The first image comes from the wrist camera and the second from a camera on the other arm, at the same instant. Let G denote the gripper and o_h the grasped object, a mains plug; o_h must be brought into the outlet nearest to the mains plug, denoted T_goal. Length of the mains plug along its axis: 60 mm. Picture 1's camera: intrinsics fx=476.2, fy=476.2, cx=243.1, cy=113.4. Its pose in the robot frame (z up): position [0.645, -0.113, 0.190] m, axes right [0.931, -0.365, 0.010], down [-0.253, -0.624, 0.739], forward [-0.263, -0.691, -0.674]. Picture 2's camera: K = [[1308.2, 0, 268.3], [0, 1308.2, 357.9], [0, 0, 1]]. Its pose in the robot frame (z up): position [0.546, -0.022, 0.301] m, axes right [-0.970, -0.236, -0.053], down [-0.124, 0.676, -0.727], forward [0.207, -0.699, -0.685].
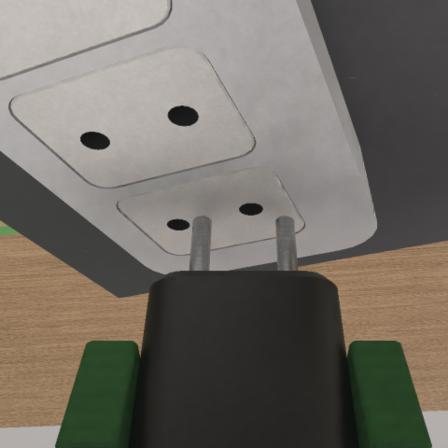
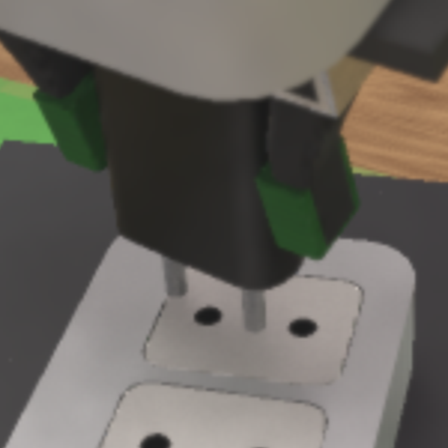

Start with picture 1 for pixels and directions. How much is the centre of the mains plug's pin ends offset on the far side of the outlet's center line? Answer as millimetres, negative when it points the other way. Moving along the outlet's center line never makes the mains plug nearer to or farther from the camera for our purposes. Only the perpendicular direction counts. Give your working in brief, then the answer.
Picture 1: leading end at (243, 219), outlet at (213, 217)
Picture 2: leading end at (215, 309), outlet at (255, 321)
Let g be the gap along the axis, d the offset away from picture 1's camera, and s the offset to the right in picture 1
s ≈ 7.0 mm
In picture 1 it looks 0.3 mm out along the axis: 0.87 g + 0.5 d - 0.02 s = 0.3
In picture 2 it looks -7.5 mm across the axis (right is positive): 0.65 d - 0.76 s = -7.5
Solving: g = 2.4 mm, d = -3.4 mm
So: -3.4
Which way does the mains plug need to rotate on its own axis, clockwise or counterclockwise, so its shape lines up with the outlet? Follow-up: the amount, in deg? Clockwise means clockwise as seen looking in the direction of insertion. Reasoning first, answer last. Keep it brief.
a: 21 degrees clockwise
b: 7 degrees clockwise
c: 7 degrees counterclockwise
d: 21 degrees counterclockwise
Across its leading end, its midline runs from (193, 219) to (293, 219)
Matched to the outlet, that would run from (198, 228) to (291, 209)
So it's rolled about 21° clockwise
So: d
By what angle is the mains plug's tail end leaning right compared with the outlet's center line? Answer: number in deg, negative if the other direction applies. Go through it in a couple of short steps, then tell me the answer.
Leading end at (243, 219)
30 mm back along its center line: (243, 360)
If it were straight, that would be at (245, 360)
The difference has a component of 1.7 px left
At about 5.29 px/mm, that's 1.7 / 5.29 = 0.3 mm
Its tail end leans asin(0.3 / 30) = 1° that way, so its leading end points right
So: -1
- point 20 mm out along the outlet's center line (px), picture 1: (210, 301)
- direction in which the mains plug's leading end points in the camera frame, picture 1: [0.00, -0.74, 0.67]
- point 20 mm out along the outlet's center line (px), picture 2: (248, 240)
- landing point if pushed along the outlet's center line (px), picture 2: (216, 318)
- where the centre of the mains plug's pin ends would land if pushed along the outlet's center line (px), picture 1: (243, 210)
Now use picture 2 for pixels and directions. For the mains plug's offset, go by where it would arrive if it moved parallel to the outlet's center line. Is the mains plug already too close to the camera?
No
